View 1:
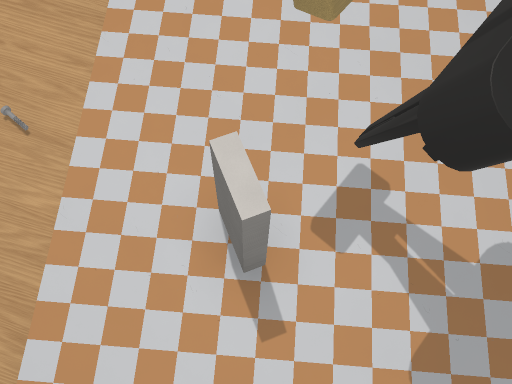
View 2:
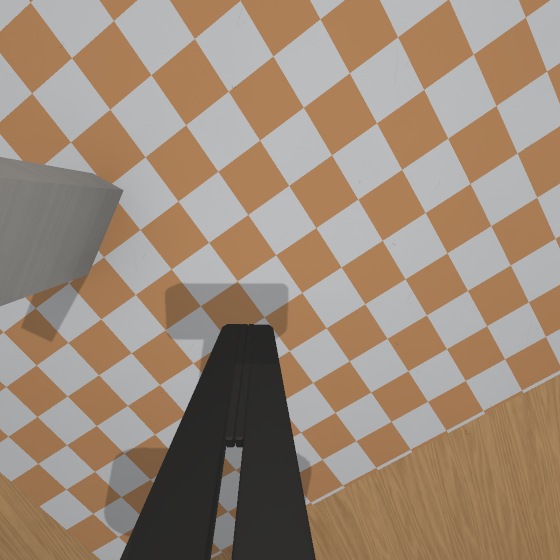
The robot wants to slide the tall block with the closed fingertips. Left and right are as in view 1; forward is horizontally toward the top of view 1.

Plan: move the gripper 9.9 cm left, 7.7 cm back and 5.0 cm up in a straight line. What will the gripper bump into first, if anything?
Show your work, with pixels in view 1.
Path of the gripper's tip: [362, 137] to [206, 217]
Height above the table: 6.2 cm to 11.2 cm
After 8.8 cm, a finger hits the tall block at [258, 193].
Answer: The tall block
